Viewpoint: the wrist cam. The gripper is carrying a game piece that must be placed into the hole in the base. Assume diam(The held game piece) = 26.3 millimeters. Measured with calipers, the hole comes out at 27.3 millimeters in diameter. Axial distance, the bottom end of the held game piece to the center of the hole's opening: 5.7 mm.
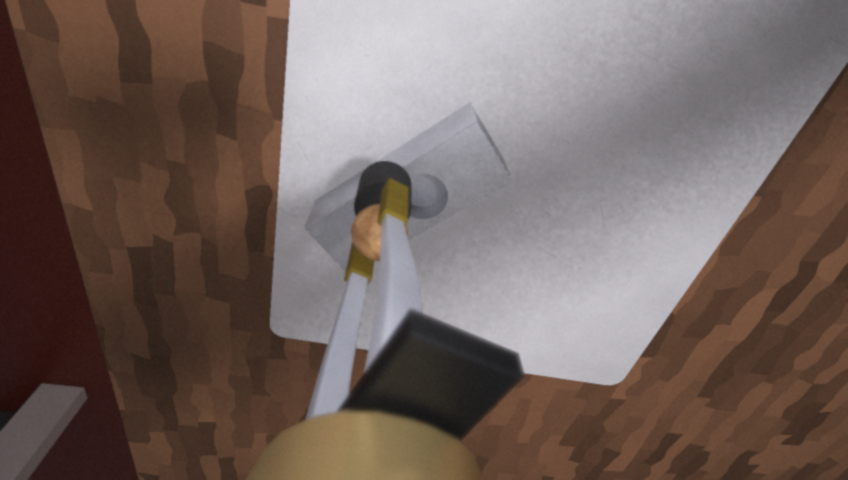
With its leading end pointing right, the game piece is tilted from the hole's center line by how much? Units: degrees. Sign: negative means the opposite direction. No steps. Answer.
0

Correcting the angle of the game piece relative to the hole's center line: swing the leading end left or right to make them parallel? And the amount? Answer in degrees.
0°

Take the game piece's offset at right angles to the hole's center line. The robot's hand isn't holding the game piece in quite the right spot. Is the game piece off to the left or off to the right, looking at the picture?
It's off to the left.

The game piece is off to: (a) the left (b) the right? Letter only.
a

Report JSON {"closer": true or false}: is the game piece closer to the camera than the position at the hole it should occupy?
{"closer": true}

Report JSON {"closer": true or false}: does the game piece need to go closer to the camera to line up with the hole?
{"closer": false}

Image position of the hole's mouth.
(422, 197)

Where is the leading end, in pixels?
(385, 184)

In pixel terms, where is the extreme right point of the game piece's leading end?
(410, 185)

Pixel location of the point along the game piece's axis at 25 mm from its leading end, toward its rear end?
(382, 208)

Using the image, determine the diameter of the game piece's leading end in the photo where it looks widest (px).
50

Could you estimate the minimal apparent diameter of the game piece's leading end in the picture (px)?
45

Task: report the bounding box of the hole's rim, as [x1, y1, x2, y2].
[396, 173, 447, 219]

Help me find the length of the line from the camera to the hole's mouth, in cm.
23.6 cm

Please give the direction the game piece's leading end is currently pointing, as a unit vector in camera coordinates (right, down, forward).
[-0.02, -0.53, 0.85]

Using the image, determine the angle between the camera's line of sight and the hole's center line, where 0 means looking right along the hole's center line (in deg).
28

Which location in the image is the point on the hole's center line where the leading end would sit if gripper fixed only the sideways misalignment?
(422, 202)

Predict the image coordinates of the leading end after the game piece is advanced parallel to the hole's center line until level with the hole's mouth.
(386, 179)
